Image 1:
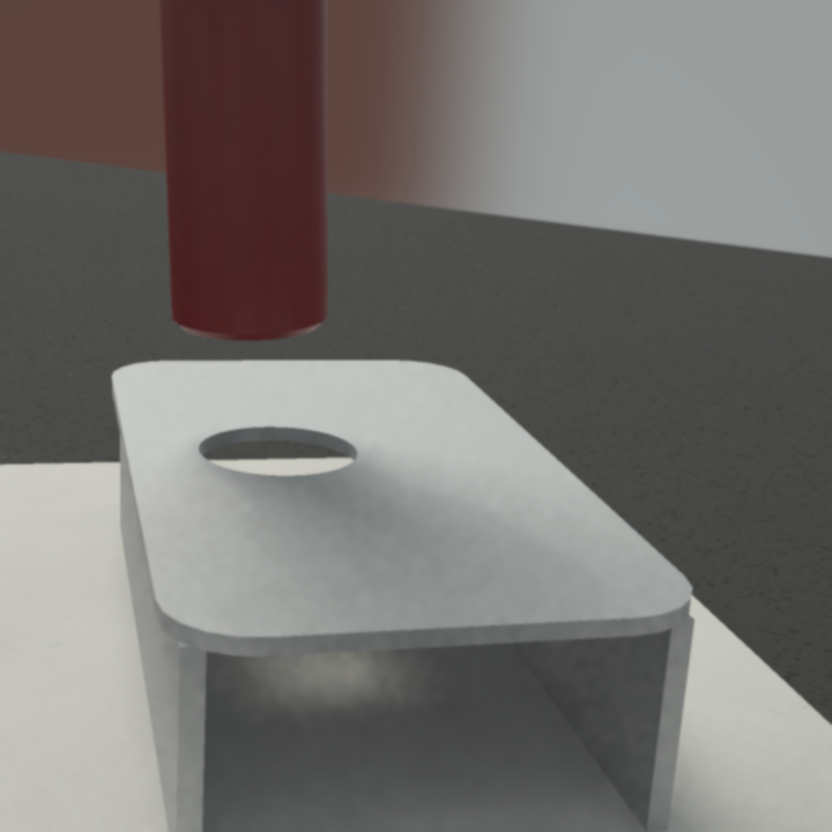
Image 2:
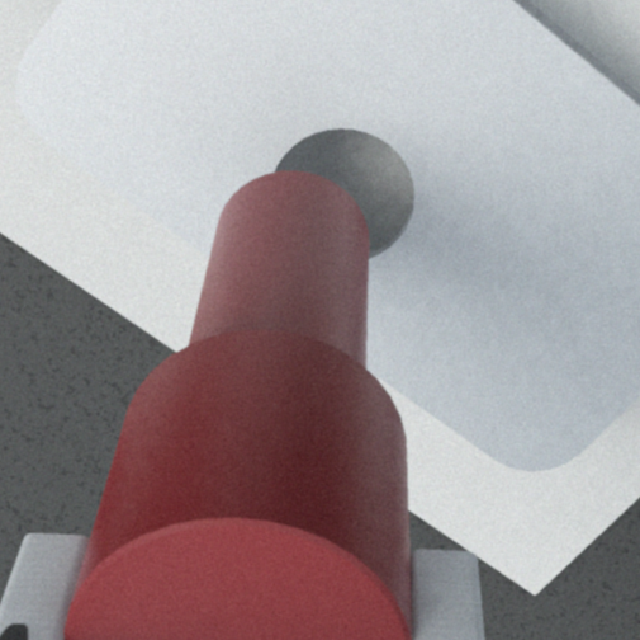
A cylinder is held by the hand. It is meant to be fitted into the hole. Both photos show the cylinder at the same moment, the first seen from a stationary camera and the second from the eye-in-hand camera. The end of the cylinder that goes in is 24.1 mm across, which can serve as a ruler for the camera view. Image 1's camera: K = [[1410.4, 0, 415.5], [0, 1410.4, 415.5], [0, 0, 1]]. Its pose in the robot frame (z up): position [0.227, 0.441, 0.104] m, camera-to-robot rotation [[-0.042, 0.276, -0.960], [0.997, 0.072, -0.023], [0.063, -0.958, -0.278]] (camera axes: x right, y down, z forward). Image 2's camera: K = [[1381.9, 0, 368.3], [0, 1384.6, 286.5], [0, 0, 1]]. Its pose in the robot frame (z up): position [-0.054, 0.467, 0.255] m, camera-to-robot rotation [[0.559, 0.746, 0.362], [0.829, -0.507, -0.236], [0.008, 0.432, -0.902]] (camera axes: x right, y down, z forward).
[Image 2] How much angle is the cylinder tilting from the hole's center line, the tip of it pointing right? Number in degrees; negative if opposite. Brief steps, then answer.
Tip at (293, 237)
50 mm back along its center line: (269, 415)
If it were straight, that would be at (276, 397)
The difference has a component of 5.4 px left
At about 7.97 px/mm, that's 5.4 / 7.97 = 0.7 mm
Its tail end leans asin(0.7 / 50) = 1° that way, so its tip points right
So: 1
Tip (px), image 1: (250, 323)
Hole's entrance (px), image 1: (278, 449)
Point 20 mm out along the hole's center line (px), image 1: (283, 324)
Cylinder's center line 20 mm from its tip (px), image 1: (247, 195)
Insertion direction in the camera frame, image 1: [-0.06, 0.96, 0.28]
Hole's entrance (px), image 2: (342, 197)
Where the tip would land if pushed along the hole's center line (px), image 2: (297, 193)
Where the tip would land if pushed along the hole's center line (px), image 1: (246, 437)
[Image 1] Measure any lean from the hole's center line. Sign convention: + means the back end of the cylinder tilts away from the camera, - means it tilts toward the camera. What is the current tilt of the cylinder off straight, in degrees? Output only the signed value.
-2
